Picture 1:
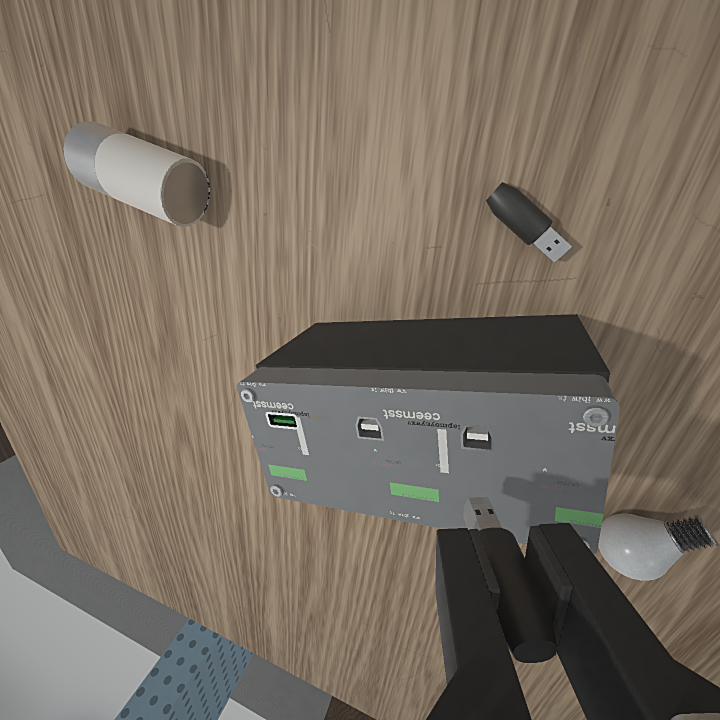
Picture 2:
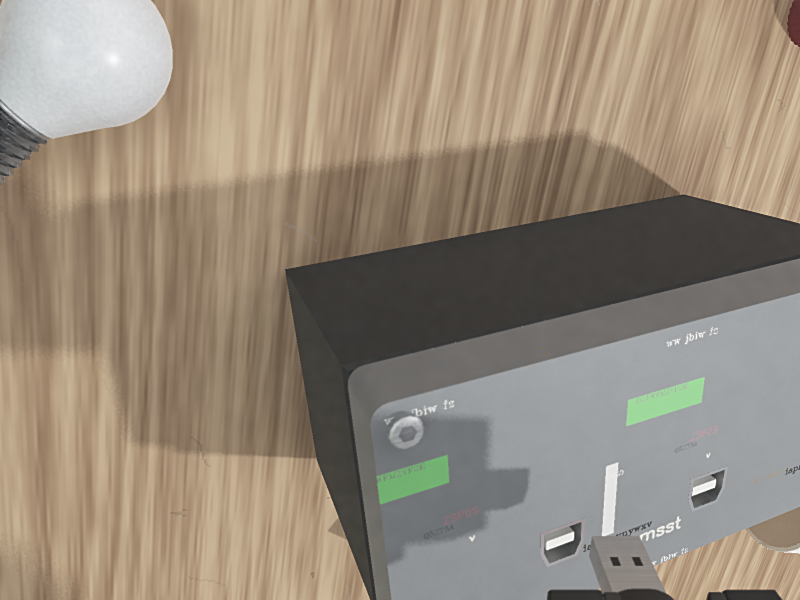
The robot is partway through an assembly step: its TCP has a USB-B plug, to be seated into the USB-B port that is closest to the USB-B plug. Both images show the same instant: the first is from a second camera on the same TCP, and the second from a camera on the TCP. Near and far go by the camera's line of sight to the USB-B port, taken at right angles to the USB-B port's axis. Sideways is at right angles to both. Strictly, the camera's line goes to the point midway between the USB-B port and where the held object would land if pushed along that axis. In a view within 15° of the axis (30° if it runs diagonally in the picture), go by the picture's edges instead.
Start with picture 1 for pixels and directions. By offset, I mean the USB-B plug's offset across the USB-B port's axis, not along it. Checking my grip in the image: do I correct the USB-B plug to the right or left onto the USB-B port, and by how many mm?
Left, 2.0 mm

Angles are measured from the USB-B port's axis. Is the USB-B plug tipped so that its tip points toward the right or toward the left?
Its tip points toward the left.

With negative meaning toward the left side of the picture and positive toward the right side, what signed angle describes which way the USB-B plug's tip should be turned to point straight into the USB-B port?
+21°

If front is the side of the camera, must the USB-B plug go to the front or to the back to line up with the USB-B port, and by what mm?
To the front, 12.7 mm.

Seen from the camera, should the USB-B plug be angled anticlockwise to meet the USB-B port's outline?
Yes

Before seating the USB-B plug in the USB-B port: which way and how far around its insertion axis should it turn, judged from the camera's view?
counterclockwise 4°

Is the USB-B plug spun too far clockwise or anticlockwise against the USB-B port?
clockwise

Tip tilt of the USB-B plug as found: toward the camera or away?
As found, the tip is tilted 2° away from the camera.

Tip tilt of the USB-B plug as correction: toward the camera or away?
As correction, the tip should be tilted 2° toward the camera.
